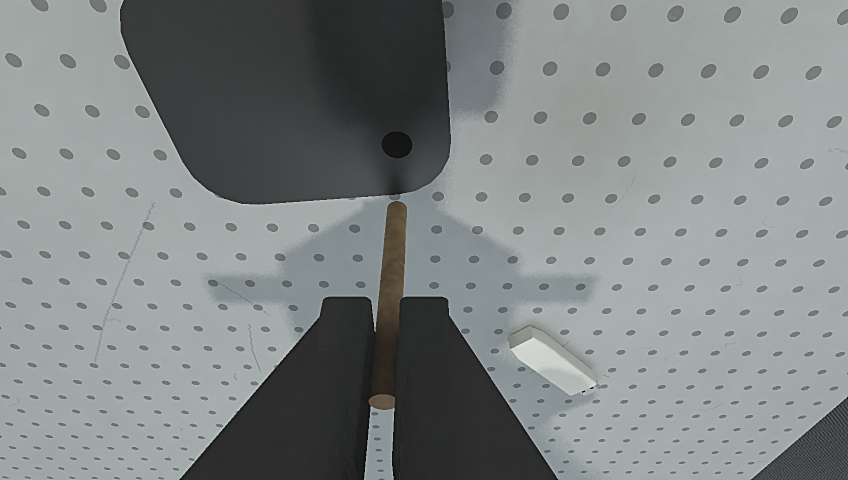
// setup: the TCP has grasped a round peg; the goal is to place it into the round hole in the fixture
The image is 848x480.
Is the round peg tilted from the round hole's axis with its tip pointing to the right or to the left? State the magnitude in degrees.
0°

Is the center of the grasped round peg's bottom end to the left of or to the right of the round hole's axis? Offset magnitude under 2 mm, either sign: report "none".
none

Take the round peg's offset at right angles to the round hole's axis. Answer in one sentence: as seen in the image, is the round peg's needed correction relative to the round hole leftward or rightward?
Its needed correction is leftward.

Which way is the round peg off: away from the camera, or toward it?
away

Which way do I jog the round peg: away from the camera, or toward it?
toward

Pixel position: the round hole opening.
(396, 145)

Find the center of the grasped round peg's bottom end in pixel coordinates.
(397, 209)

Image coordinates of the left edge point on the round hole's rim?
(381, 143)

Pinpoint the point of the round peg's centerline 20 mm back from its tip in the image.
(392, 276)

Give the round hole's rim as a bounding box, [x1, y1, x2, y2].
[381, 131, 412, 158]

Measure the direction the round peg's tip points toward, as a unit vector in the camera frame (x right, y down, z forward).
[0.00, -0.66, 0.75]

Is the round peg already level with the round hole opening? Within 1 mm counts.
yes

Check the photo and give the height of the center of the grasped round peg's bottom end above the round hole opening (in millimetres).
0.2

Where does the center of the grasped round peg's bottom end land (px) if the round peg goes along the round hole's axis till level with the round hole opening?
(397, 208)

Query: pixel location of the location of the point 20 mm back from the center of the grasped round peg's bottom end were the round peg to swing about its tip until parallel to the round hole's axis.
(392, 276)
